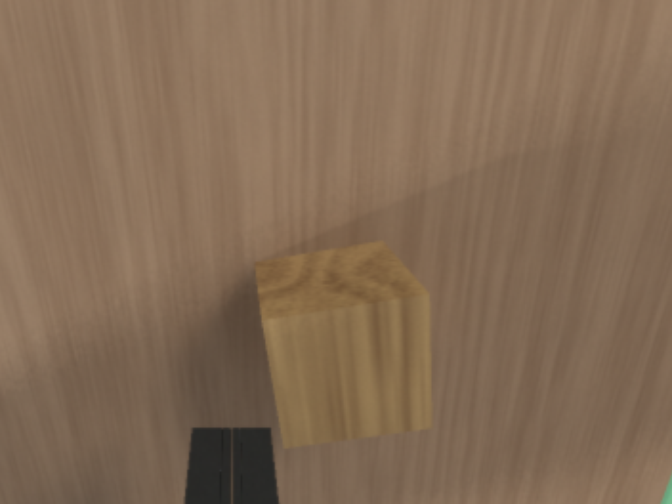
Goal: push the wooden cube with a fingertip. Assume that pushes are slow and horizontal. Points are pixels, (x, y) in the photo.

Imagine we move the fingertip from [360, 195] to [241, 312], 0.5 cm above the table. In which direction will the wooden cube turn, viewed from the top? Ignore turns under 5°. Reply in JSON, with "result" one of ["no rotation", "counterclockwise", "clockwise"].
{"result": "counterclockwise"}
